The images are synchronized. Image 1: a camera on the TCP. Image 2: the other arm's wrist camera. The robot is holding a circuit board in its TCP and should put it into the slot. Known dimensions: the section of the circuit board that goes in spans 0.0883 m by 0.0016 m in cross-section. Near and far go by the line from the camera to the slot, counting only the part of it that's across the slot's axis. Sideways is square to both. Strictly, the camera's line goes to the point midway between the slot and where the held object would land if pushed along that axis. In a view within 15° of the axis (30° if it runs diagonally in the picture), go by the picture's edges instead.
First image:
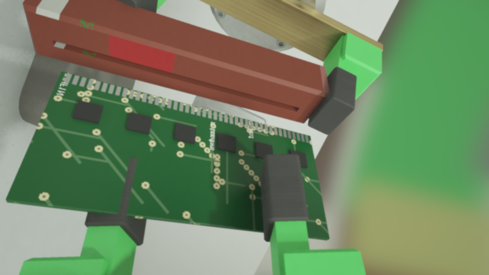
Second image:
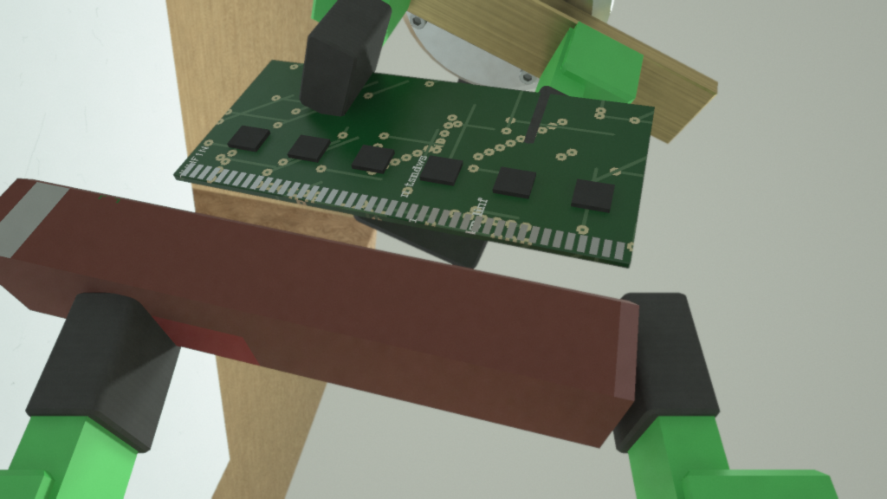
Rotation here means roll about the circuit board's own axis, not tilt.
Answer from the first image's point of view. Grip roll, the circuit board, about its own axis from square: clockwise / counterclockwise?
clockwise

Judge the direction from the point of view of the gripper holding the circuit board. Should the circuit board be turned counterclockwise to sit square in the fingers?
yes

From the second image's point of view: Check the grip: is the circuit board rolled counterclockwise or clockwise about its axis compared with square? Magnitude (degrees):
counterclockwise, 24°
